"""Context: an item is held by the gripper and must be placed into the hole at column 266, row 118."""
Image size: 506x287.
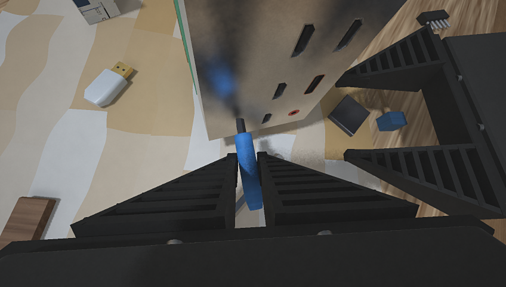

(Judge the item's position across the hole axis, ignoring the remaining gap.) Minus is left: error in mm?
-16.4 mm

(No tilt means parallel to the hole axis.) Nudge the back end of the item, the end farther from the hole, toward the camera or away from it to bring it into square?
Toward the camera

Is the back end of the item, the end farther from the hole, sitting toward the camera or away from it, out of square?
Away from it

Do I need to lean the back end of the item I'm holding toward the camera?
Yes.

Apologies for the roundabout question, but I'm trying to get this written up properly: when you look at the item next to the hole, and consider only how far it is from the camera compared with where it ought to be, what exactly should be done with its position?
Move it farther from the camera

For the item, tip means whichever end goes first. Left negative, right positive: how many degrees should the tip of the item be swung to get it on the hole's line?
-7°
